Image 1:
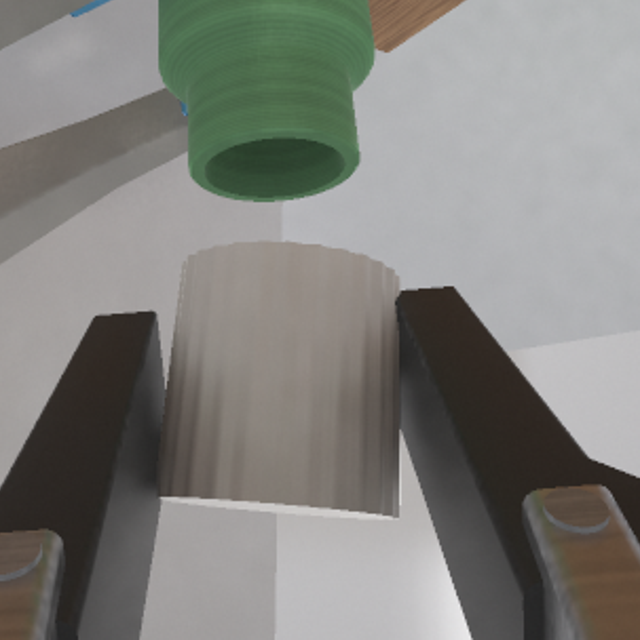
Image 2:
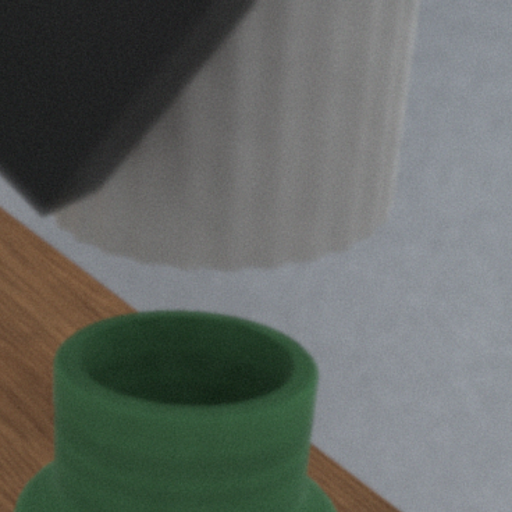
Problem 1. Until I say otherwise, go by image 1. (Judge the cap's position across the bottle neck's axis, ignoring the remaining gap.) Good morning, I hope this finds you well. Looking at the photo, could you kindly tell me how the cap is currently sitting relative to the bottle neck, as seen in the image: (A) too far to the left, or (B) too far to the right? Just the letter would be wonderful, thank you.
B
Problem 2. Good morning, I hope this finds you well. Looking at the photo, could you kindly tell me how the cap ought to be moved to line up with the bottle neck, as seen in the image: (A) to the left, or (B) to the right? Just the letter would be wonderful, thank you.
A
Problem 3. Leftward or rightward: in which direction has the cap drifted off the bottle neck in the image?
Rightward
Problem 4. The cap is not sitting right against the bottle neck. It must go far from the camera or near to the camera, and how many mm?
Near to the camera, by 1.7 mm.
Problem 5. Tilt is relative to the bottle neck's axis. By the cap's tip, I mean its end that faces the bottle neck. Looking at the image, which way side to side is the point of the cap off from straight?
Right
